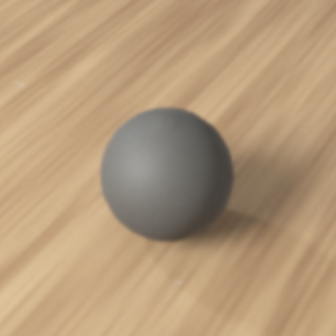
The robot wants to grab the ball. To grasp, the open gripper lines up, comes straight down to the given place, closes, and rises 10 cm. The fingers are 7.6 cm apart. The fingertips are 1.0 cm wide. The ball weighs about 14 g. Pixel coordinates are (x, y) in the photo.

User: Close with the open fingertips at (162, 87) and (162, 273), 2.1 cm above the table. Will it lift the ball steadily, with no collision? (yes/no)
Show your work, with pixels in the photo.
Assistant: Way in: clear.
The fingers overlap it by 1.5 cm from their tips.
Width at the pads: 3.4 cm
Once gripped, the pads press on it about 10° from head-on.
Weight: about 14 g
Center of mass: (167, 175), 0.1 cm horizontally from the middle of where it's gripped
The pads can hold that.
Answer: yes
